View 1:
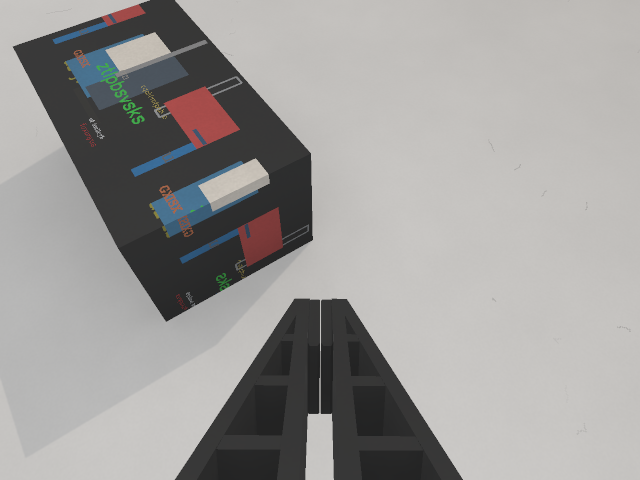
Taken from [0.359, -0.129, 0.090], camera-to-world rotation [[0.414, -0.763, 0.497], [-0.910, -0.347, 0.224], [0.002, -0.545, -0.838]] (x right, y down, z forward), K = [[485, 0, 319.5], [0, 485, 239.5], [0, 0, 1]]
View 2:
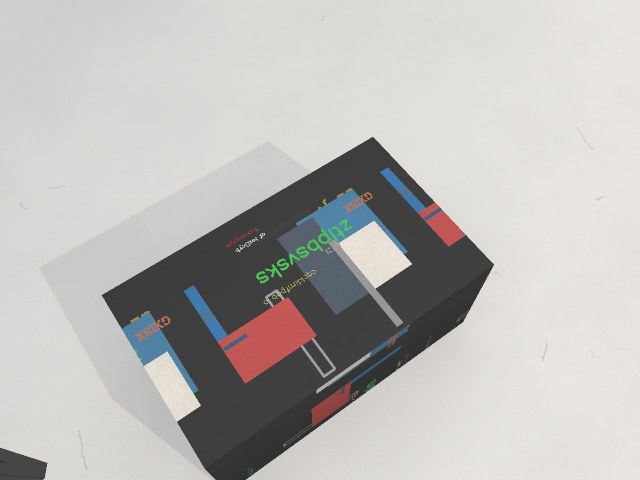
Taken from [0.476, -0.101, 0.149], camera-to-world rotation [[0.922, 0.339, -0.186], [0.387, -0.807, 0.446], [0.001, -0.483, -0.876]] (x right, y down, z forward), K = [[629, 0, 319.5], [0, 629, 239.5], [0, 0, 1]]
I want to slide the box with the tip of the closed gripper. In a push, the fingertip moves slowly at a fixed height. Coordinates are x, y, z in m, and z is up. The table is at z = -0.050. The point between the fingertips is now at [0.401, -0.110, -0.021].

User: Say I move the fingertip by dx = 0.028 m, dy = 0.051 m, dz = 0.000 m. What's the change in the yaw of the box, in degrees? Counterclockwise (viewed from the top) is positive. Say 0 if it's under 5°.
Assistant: 0
